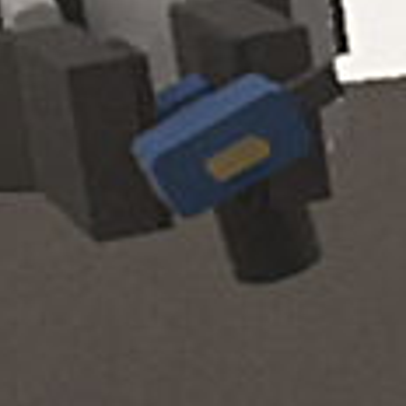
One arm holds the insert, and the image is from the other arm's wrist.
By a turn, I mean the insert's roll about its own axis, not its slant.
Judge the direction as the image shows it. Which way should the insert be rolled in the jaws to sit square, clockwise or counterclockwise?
clockwise

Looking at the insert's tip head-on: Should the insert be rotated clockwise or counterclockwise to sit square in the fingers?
clockwise

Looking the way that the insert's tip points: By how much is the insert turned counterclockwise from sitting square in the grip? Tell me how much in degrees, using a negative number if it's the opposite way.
-20

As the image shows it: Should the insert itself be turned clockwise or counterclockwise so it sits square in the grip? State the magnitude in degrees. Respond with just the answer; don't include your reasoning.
clockwise, 20 degrees
